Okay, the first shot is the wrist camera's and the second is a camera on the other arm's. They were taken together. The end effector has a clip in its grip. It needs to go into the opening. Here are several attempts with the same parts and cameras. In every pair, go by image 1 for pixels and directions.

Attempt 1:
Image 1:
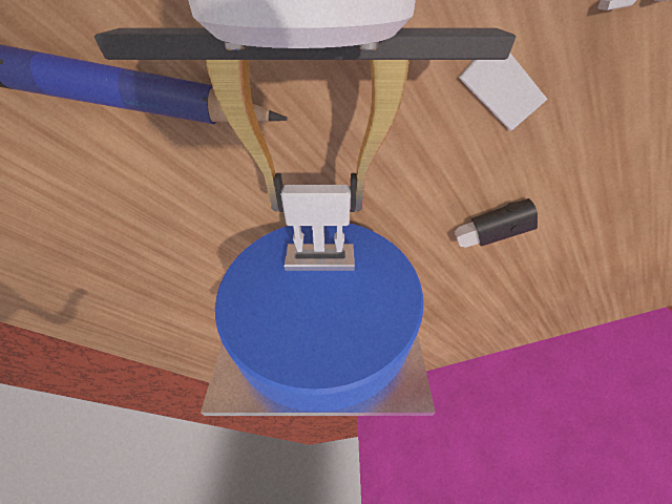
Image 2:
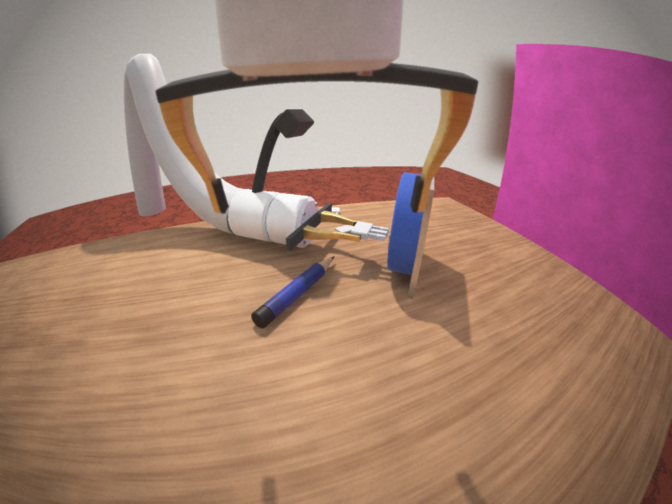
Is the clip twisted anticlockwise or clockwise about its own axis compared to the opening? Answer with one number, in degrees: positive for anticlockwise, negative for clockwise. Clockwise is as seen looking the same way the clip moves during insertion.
0

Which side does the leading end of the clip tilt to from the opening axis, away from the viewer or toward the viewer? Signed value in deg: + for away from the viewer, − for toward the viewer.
0

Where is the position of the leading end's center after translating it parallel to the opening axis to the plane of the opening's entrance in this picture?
[319, 254]

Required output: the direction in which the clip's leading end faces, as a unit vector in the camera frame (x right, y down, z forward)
[0.00, 0.69, 0.72]

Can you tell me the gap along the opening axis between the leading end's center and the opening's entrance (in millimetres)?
4.6 mm

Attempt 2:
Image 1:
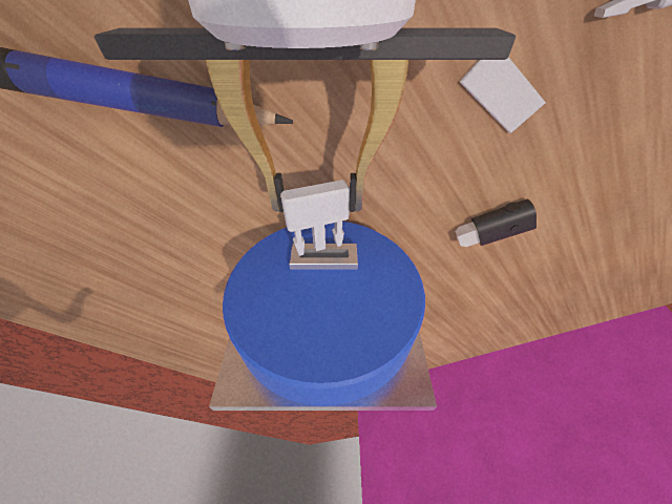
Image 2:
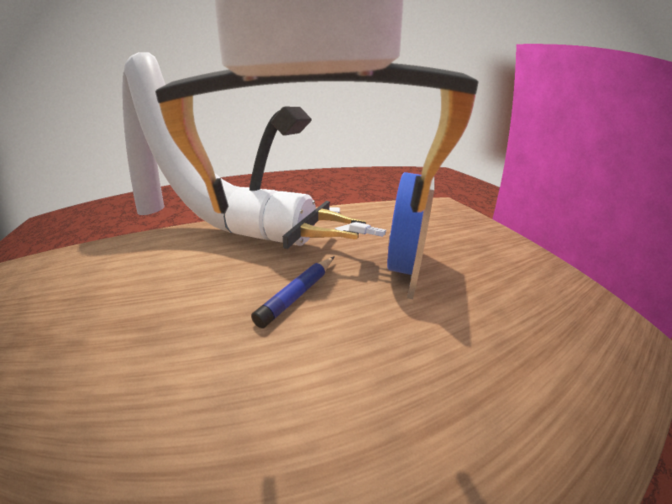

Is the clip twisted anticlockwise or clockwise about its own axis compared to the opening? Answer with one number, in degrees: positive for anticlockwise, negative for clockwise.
18

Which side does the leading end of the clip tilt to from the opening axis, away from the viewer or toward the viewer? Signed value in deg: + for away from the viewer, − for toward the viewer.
2

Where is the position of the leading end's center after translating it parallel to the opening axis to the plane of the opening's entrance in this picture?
[319, 255]

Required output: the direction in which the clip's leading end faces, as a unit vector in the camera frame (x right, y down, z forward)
[0.00, 0.67, 0.75]

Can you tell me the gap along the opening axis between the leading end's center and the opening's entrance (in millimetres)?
6.9 mm

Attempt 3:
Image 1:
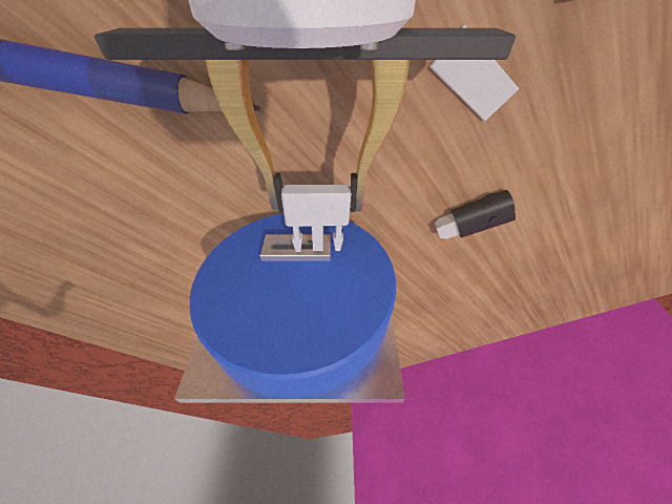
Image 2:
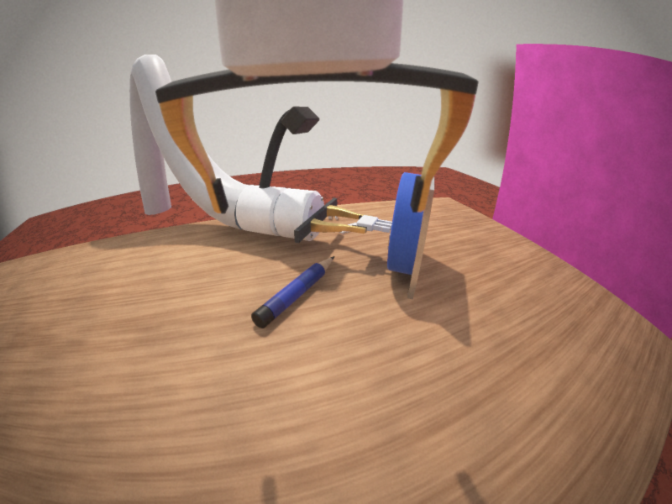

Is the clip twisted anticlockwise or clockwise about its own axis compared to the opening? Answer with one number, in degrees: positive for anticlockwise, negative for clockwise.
3

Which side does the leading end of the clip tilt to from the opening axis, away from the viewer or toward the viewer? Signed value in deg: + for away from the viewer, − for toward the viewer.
0

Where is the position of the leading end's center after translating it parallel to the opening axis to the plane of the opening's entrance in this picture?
[318, 250]

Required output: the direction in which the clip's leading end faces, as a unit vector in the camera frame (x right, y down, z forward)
[-0.03, 0.68, 0.73]

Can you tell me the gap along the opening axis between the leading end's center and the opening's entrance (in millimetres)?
1.9 mm

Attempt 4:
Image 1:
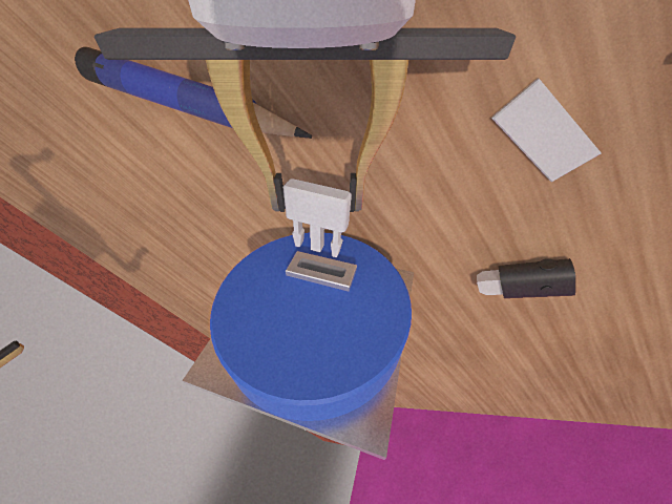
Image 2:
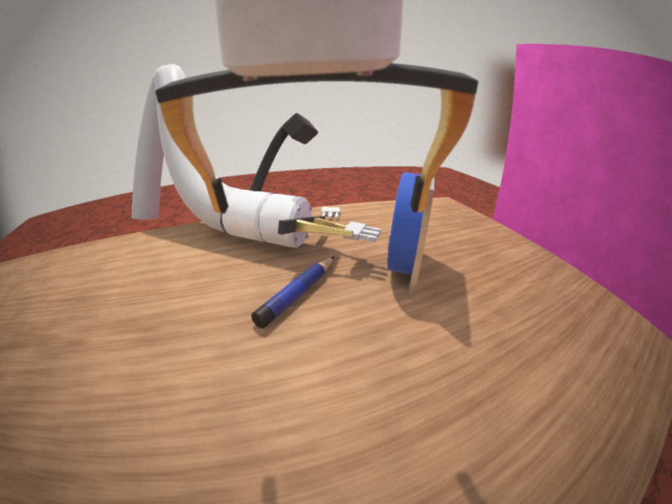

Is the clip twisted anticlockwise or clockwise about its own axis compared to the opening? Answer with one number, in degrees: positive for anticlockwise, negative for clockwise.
-1

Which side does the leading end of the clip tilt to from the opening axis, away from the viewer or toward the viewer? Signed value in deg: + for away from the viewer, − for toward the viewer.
1

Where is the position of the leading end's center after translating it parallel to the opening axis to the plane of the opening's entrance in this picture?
[318, 264]

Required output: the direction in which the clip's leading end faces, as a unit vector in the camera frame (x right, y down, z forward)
[-0.04, 0.69, 0.72]

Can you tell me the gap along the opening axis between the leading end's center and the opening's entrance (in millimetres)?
13.1 mm

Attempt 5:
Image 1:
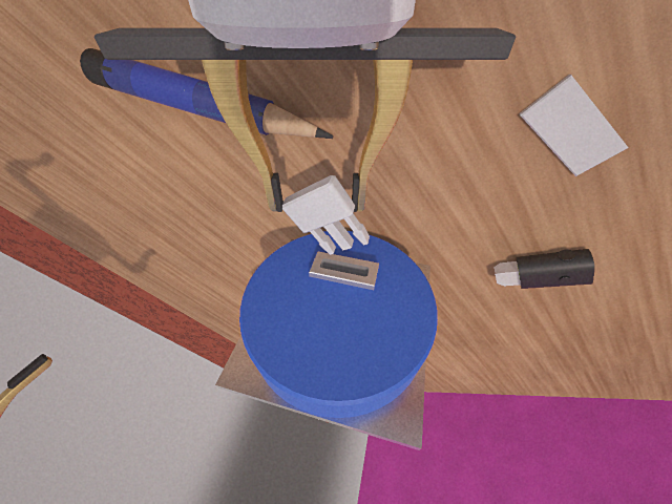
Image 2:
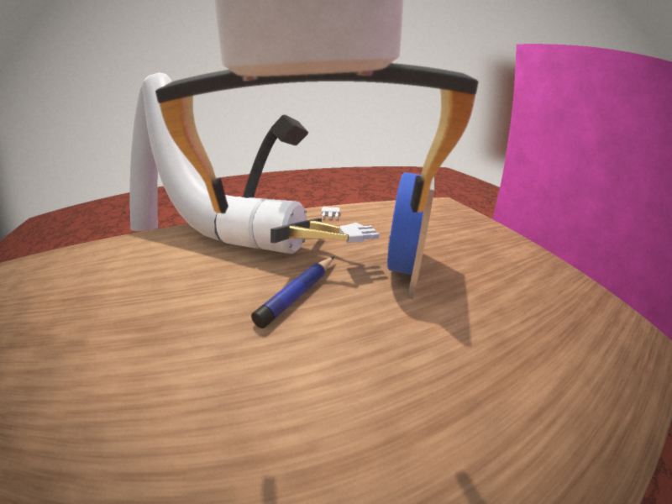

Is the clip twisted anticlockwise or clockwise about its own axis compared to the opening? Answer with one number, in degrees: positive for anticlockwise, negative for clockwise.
1

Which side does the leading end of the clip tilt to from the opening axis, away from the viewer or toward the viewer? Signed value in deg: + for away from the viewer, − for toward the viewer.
-8

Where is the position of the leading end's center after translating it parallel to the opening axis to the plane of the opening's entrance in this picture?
[348, 267]

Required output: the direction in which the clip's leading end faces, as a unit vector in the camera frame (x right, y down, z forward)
[0.55, 0.65, 0.52]

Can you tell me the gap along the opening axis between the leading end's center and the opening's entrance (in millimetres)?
18.3 mm
